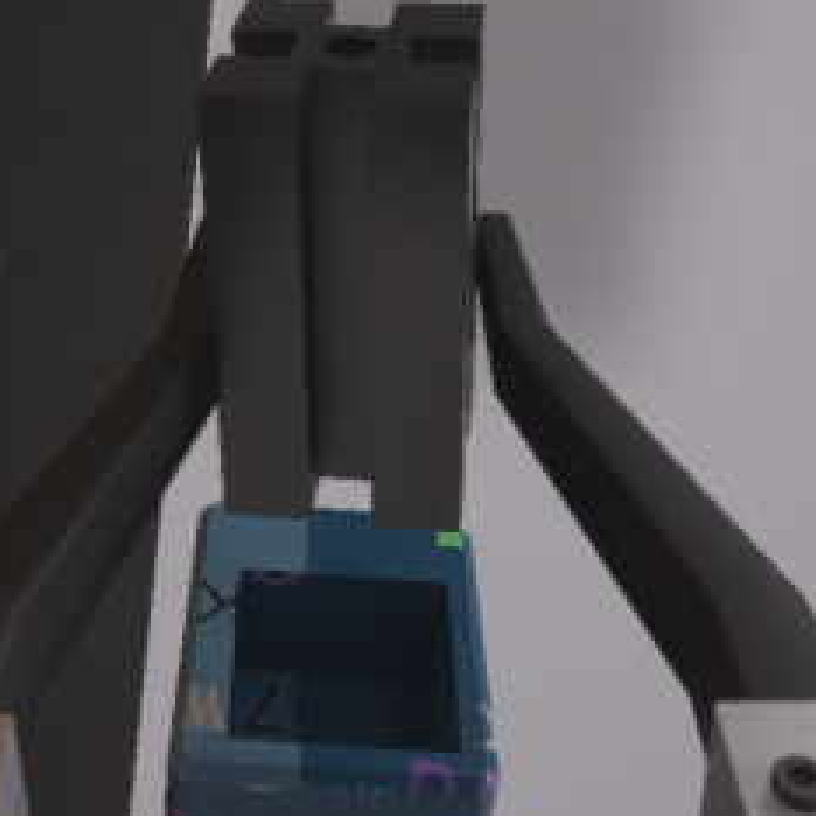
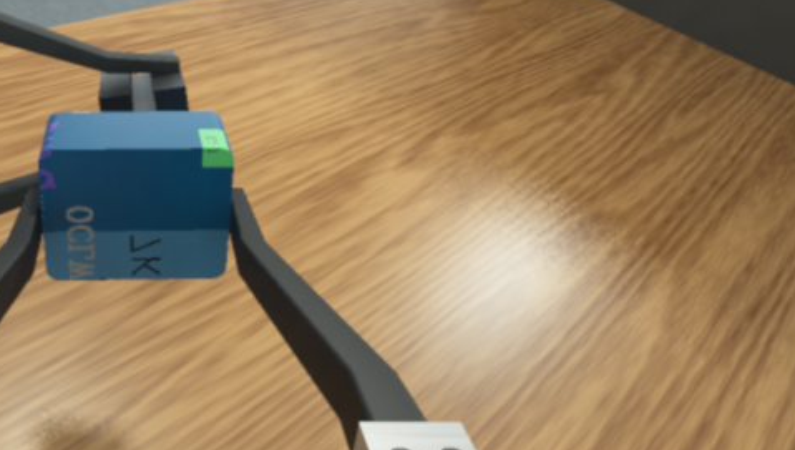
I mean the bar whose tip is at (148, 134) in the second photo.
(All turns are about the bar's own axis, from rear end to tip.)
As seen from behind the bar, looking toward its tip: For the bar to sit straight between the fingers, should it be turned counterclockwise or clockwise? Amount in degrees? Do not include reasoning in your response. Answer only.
8.1 degrees counterclockwise
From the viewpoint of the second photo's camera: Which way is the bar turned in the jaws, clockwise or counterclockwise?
counterclockwise
